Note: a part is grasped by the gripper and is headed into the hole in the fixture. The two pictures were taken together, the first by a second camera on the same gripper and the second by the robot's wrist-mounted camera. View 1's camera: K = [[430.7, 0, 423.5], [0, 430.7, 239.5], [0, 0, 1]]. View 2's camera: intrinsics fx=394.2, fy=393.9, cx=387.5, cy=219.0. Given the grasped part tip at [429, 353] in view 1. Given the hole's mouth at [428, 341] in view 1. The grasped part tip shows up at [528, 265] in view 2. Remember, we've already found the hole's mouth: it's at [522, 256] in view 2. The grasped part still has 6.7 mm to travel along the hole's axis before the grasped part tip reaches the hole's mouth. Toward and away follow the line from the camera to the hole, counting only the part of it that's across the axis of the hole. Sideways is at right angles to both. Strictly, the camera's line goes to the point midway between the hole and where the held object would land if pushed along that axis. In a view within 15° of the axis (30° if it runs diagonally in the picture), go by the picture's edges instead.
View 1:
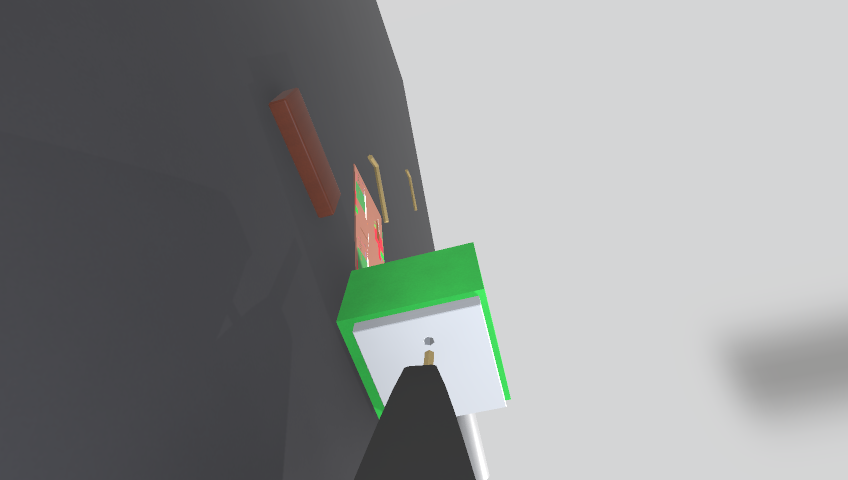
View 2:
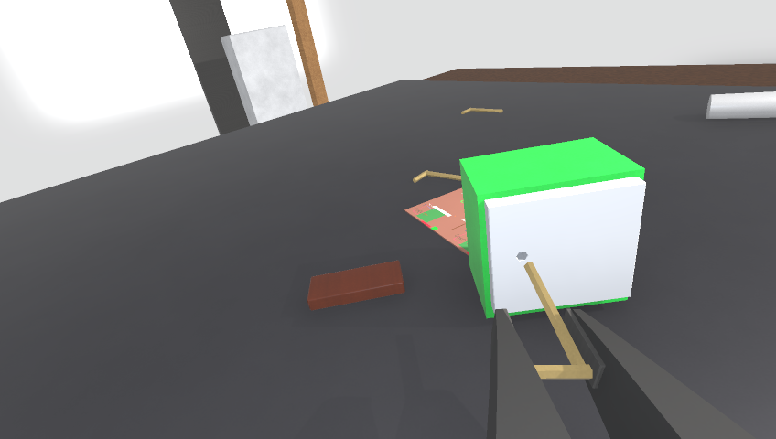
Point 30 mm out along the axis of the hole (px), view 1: [429, 398]
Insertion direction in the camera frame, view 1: [0.00, -0.44, 0.90]
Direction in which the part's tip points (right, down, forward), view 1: [0.07, -0.45, 0.89]
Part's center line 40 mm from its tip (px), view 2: [571, 351]
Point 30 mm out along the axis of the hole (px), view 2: [549, 306]
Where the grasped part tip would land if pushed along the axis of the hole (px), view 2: [523, 255]
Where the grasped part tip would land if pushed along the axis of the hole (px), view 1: [429, 342]
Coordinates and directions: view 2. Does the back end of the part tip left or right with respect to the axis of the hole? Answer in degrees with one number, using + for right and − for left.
-2
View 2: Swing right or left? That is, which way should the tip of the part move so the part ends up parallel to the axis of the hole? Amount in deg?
Left, 2°
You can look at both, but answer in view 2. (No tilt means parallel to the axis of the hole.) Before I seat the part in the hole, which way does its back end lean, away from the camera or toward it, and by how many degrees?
Away from the camera, by 4 degrees.
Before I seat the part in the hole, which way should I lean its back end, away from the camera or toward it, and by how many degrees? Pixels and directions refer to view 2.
Toward the camera, by 4 degrees.
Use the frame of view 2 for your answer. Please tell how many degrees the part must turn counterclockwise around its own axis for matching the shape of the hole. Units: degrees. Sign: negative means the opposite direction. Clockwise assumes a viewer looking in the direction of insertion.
+10
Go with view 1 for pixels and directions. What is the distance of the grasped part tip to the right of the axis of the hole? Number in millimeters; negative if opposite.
+0.2
